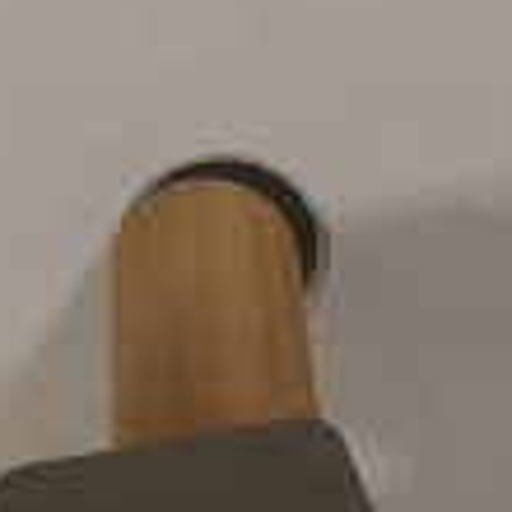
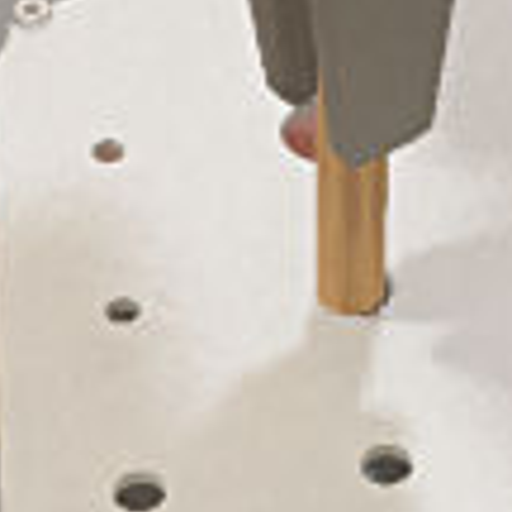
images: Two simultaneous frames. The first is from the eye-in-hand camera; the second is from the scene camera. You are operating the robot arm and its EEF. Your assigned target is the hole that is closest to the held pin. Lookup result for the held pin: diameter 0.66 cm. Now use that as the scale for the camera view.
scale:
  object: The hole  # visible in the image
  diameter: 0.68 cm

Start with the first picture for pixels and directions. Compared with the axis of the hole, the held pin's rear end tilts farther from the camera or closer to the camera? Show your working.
If it were straight, the held pin would be seen about 23° from end-on
It's seen about 25° from end-on
Its rear end leans 25 - 23 = 2° farther from the camera, so its leading end points closer to the camera
Final answer: Farther
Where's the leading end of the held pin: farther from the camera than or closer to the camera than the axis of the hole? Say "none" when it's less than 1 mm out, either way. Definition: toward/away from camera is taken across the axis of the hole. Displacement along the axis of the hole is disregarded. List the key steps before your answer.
The first picture: leading end at (204, 265), hole at (223, 255)
The second picture: leading end at (350, 289), hole at (355, 287)
Let g be the gap along the axis, d the offset away from the first picture's camera, and s the offset to the right in the first picture
s ≈ -0.7 mm
In the first picture it looks 0.3 mm out along the axis: 0.39 g + 0.92 d + 0.01 s = 0.3
In the second picture it looks -0.2 mm out along the axis: 0.7 g - 0.64 d + 0.31 s = -0.2
Solving: g = 0.2 mm, d = 0.2 mm
Final answer: none
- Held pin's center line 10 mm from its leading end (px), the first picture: (213, 401)
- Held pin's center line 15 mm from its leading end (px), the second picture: (352, 175)
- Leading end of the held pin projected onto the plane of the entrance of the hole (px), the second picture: (350, 291)
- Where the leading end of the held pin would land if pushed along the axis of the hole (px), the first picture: (203, 262)
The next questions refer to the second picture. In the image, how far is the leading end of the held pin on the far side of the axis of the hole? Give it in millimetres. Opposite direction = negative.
-0.5
